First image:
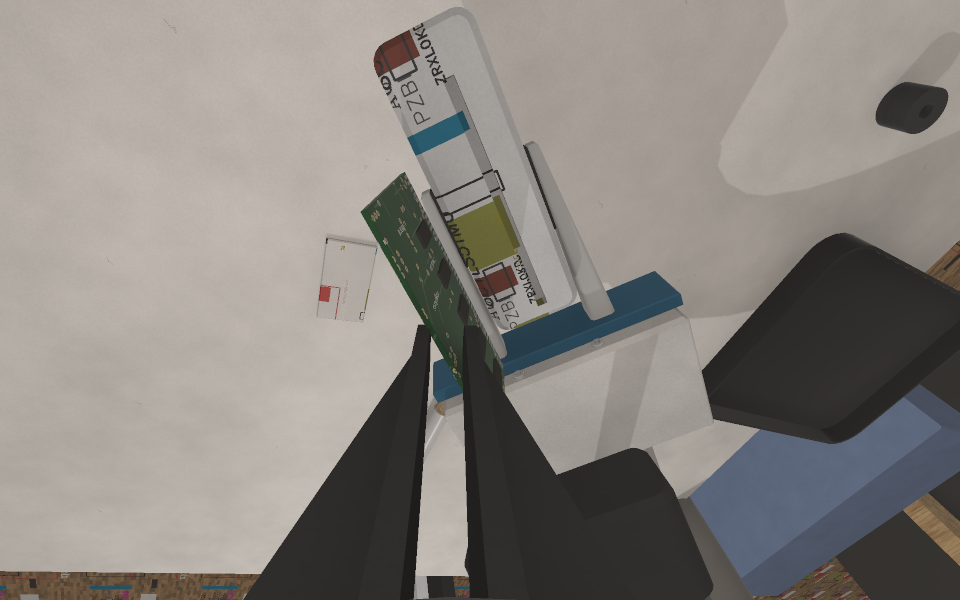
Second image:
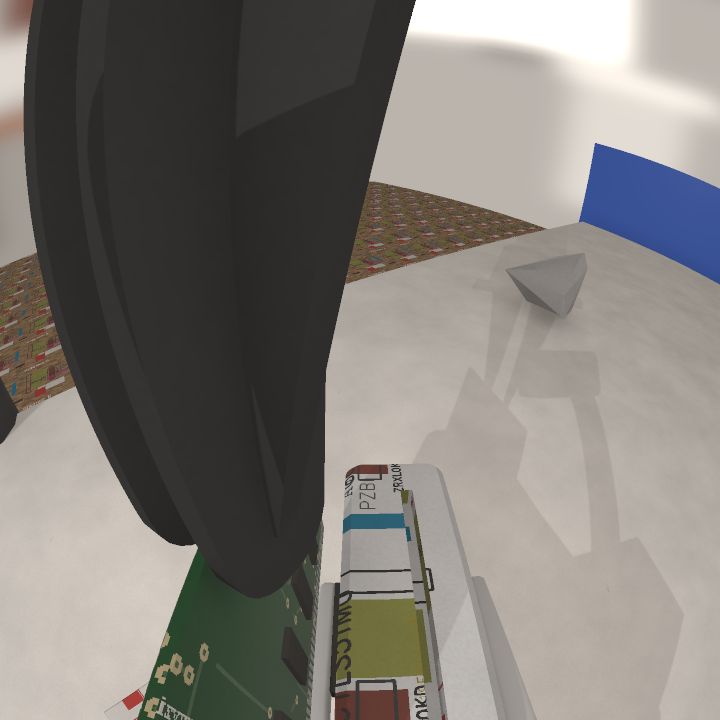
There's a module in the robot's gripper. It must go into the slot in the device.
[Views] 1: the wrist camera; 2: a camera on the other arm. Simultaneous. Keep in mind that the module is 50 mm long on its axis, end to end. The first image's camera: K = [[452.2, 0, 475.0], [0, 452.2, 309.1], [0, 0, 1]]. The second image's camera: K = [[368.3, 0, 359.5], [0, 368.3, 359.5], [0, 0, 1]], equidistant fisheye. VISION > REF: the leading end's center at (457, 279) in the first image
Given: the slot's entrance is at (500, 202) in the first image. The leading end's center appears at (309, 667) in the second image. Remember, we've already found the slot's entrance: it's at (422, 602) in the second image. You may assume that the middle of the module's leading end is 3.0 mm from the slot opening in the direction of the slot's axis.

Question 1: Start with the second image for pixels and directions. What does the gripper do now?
Tilt the module's tail end 5.3° right, pivoting on its leading end. Shift the module 23 mm right and 20 mm to the far side. Then slide it straight in.

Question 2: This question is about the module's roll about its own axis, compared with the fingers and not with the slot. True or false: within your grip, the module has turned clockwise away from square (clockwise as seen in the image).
False

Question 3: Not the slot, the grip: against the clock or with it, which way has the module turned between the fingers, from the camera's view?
against
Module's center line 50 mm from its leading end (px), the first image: (443, 352)
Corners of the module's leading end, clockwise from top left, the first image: (403, 179), (407, 177), (502, 362), (498, 364)
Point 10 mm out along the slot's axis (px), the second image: (428, 580)
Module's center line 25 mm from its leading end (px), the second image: (278, 611)
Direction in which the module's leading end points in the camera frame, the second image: [0.09, 0.93, 0.37]
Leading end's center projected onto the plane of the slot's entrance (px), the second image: (311, 671)
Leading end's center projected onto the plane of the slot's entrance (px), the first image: (457, 276)

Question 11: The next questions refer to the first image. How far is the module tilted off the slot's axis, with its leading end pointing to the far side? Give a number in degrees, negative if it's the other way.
-1.1

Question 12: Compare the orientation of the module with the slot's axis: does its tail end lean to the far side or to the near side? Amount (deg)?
Far side, 1.1°
